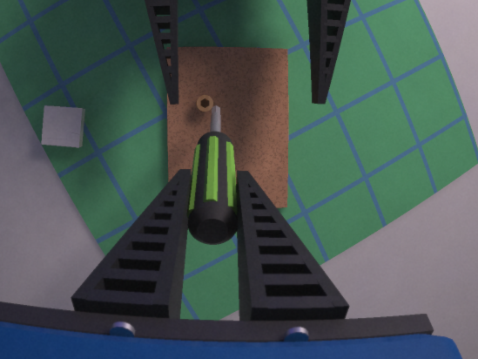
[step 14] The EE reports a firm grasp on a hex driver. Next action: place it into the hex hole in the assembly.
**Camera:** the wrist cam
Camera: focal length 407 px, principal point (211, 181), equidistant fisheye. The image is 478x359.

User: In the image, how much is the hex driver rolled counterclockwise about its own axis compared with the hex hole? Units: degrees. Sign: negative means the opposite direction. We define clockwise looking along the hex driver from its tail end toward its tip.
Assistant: -1
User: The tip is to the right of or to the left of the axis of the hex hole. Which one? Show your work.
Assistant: Tip at (215, 109), hex hole at (204, 103)
Gap along the axis ≈ 10.9 mm
Pushed straight in, it lands at (214, 110)
Its miss has a component of 9.2 px right
Scale that way ≈ 1.76 px/mm
Offset = 9.2 / 1.76 = 5.2 mm
Answer: right
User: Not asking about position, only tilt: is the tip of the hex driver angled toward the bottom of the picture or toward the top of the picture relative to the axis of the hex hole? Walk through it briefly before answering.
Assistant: Tip at (215, 109)
50 mm back along its center line: (214, 150)
If it were straight, that would be at (227, 106)
The difference has a component of 44.0 px toward the bottom of the picture
At about 2.35 px/mm, that's 44.0 / 2.35 = 18.7 mm
Its tail end leans asin(18.7 / 50) = 22° that way, so its tip points toward the top of the picture
Answer: up
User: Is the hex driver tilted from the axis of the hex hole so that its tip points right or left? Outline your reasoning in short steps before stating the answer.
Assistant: Tip at (215, 109)
50 mm back along its center line: (214, 150)
If it were straight, that would be at (227, 106)
The difference has a component of 11.3 px left
At about 2.34 px/mm, that's 11.3 / 2.34 = 4.8 mm
Its tail end leans asin(4.8 / 50) = 6° that way, so its tip points right
Answer: right
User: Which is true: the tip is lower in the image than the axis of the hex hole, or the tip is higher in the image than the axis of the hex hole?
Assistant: lower
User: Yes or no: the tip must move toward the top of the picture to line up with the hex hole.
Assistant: yes
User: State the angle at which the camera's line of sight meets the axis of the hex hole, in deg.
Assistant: 5
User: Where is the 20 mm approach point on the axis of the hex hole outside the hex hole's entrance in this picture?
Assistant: (207, 101)
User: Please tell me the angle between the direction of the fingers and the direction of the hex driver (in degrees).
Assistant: 0
